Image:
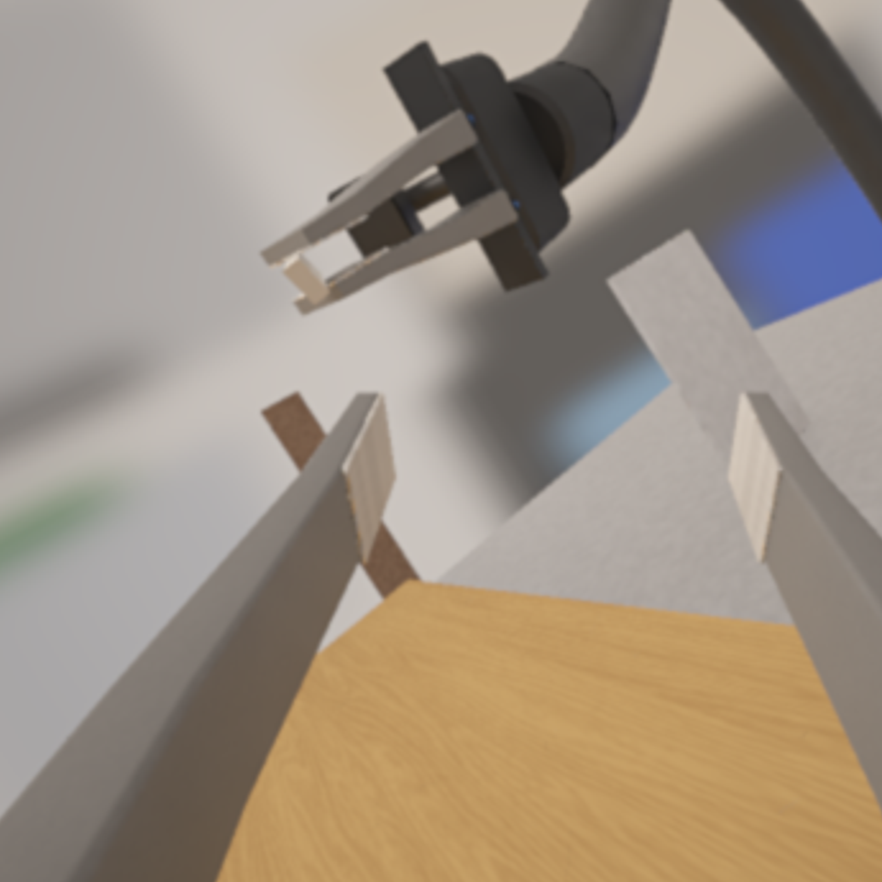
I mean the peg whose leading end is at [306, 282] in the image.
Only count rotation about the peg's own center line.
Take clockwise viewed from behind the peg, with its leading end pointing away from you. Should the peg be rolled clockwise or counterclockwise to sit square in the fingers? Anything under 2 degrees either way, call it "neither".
counterclockwise
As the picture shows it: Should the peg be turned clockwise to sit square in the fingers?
yes
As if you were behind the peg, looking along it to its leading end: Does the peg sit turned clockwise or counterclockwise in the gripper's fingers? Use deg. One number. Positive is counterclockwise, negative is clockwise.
-11
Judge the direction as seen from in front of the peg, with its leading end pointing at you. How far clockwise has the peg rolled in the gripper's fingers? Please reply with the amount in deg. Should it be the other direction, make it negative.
-11
